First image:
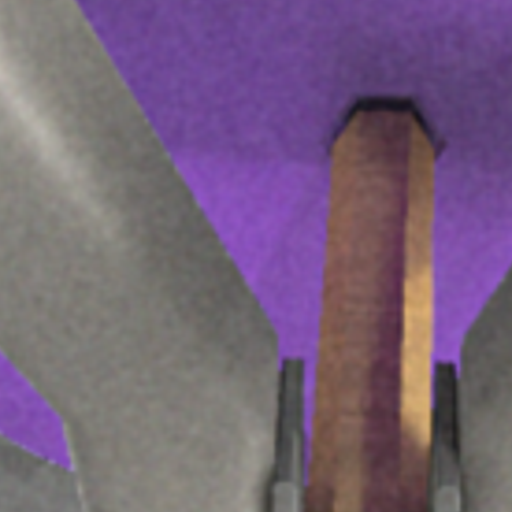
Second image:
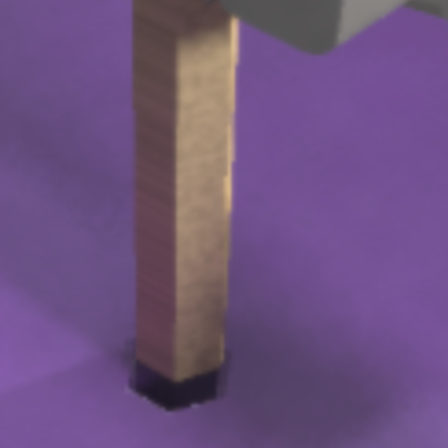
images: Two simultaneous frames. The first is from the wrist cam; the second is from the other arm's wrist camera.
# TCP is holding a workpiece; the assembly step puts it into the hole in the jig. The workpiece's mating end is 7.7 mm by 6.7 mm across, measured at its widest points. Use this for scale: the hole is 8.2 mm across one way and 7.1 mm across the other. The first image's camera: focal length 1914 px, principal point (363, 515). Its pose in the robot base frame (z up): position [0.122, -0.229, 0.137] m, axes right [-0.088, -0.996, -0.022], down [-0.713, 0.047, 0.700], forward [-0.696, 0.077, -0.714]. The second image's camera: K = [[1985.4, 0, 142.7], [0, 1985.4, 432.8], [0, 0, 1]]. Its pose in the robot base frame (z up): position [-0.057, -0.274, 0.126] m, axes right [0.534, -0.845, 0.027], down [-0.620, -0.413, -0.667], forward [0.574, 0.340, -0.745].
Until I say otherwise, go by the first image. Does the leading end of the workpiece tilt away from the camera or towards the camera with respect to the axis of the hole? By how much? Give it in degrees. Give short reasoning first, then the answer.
Leading end at (383, 145)
30 mm back along its center line: (371, 417)
If it were straight, that would be at (376, 404)
The difference has a component of 13.4 px away from the camera
At about 11.52 px/mm, that's 13.4 / 11.52 = 1.2 mm
Its rear end leans asin(1.2 / 30) = 2° that way, so its leading end points towards the camera
=> towards, 2°
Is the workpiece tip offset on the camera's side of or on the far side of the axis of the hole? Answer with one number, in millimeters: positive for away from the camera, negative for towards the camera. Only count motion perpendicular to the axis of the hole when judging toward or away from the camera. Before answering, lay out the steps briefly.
The first image: leading end at (383, 145), hole at (384, 143)
The second image: leading end at (181, 349), hole at (175, 368)
Let g be the gap along the axis, d the offset away from the first image's camera, and s the offset to the right in the first image
s ≈ 0.0 mm
In the first image it looks 0.2 mm out along the axis: 0.55 g + 0.83 d = 0.2
In the second image it looks 1.5 mm out along the axis: 0.69 g - 0.59 d - 0.42 s = 1.5
Solving: g = 1.5 mm, d = -0.8 mm
=> -0.8
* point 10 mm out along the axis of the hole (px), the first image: (382, 219)
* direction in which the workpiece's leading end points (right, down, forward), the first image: [0.03, -0.73, 0.69]
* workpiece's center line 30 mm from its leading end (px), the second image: (185, 51)
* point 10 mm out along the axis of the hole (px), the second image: (180, 278)
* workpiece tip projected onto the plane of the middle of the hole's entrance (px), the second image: (180, 362)
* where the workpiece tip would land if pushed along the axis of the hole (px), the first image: (383, 134)
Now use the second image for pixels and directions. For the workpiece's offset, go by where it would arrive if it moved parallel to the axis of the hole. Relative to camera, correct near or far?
Near
